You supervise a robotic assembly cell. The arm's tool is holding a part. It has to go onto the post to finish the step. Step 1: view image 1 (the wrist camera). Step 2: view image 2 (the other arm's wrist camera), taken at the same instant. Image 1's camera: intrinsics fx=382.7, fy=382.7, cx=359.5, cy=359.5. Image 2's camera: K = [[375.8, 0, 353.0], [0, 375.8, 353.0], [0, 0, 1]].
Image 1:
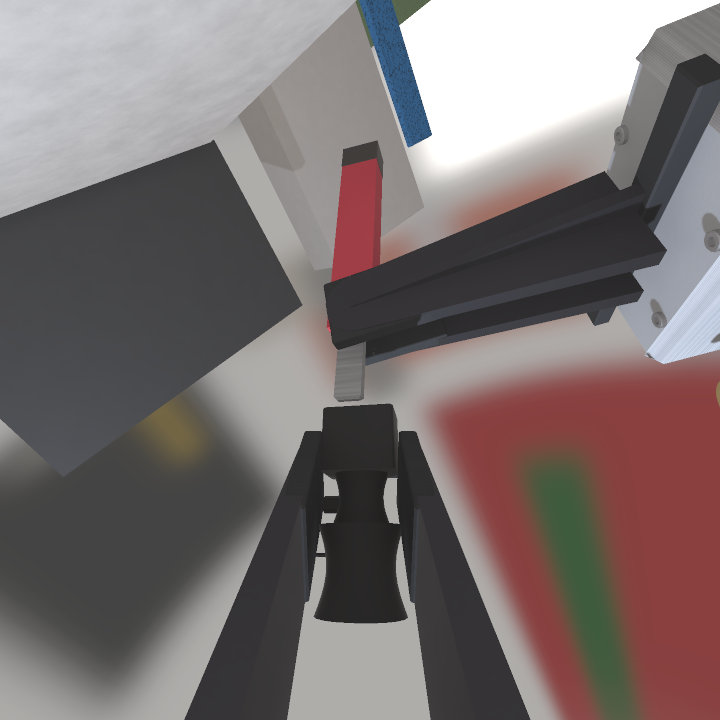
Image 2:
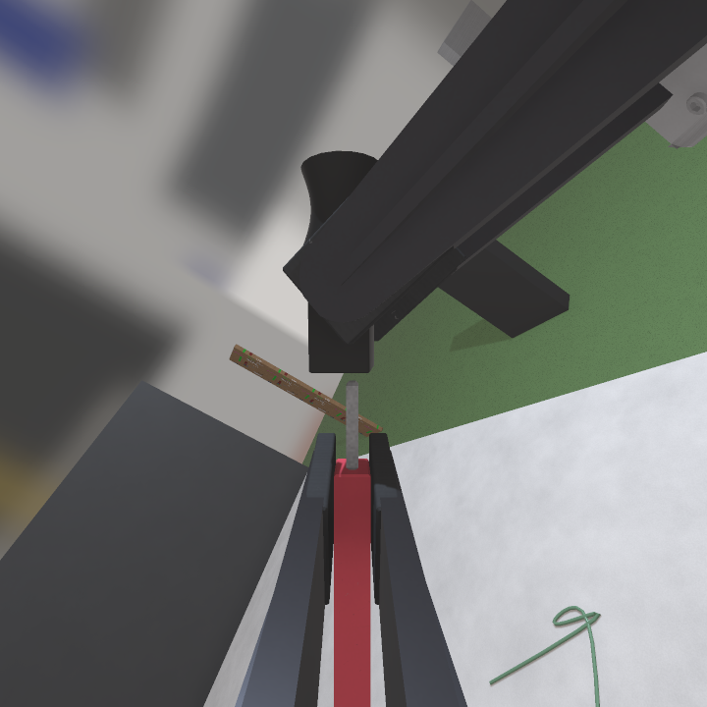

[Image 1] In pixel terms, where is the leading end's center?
(361, 413)
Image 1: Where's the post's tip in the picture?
(348, 400)
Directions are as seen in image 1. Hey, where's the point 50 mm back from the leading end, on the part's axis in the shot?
(360, 612)
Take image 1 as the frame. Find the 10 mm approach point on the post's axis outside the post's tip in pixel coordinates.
(346, 433)
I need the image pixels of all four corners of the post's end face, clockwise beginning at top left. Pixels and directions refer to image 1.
(336, 400), (358, 398), (360, 400), (338, 402)
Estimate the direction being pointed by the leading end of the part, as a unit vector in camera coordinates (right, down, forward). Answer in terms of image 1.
[0.01, -0.89, 0.45]
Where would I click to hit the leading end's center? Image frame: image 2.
(344, 369)
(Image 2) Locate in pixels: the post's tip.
(352, 381)
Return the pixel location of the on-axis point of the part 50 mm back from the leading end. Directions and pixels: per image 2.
(342, 174)
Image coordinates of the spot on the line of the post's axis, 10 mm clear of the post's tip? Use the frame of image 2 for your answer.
(352, 344)
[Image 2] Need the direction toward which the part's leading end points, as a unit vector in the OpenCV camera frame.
[0.01, 1.00, 0.06]
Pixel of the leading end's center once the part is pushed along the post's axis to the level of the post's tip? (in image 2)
(344, 382)
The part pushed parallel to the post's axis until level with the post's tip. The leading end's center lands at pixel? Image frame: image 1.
(362, 402)
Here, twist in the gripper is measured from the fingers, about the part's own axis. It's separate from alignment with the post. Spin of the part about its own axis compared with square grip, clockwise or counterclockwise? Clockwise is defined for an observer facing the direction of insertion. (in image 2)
counterclockwise
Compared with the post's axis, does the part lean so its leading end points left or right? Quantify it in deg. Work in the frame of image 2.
right, 0.5°
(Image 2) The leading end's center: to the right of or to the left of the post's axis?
left
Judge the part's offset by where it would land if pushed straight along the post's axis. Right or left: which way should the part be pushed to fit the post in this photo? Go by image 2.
It should be pushed to the right.
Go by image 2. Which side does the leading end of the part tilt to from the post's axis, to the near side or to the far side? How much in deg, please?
far side, 2.2°
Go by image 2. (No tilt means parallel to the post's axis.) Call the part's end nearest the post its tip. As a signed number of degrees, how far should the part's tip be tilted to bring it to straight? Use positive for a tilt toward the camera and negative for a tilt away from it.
+2.2°
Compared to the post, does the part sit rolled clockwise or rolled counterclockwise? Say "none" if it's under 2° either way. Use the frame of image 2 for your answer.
clockwise
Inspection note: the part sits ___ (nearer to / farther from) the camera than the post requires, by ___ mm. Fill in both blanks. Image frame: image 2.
Nearer to, 3.6 mm
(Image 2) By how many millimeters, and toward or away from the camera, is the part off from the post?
3.6 mm toward the camera.
